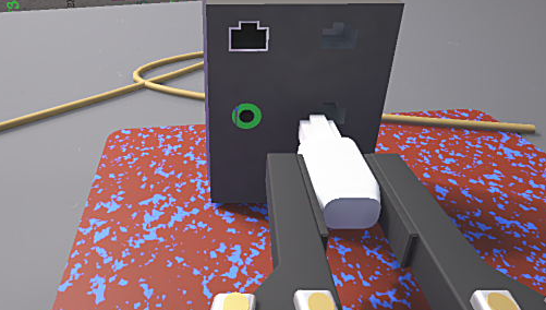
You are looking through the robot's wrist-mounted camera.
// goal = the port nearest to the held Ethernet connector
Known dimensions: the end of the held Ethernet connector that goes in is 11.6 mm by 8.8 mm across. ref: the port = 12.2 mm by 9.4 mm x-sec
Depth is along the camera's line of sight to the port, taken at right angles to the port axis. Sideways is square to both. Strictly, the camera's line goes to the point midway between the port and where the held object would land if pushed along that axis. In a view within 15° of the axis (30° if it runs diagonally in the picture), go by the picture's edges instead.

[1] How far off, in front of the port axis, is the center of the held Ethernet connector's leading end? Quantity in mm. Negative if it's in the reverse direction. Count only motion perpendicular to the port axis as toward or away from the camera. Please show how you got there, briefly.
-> Tip at (315, 128), port at (329, 115)
Gap along the axis ≈ 8.7 mm
Pushed straight in, it lands at (309, 115)
Its miss has a component of 7.6 px toward the viewer
Scale that way ≈ 2.23 px/mm
Offset = 7.6 / 2.23 = 3.4 mm
Answer: +3.4
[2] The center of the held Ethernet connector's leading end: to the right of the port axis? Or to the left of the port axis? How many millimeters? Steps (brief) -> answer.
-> Tip at (315, 128), port at (329, 115)
Gap along the axis ≈ 8.7 mm
Pushed straight in, it lands at (309, 115)
Its miss has a component of 17.5 px to the left
Scale that way ≈ 2.68 px/mm
Offset = 17.5 / 2.68 = 6.5 mm
Answer: 6.5 mm left
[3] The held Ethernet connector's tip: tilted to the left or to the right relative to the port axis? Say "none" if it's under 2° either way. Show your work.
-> Tip at (315, 128)
30 mm back along its center line: (339, 186)
If it were straight, that would be at (339, 186)
The difference has a component of 0.0 px to the left
At about 3.57 px/mm, that's 0.0 / 3.57 = 0.0 mm
Its rear end leans asin(0.0 / 30) = 0° that way
Answer: none
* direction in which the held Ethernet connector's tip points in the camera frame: [0.00, -0.41, 0.91]
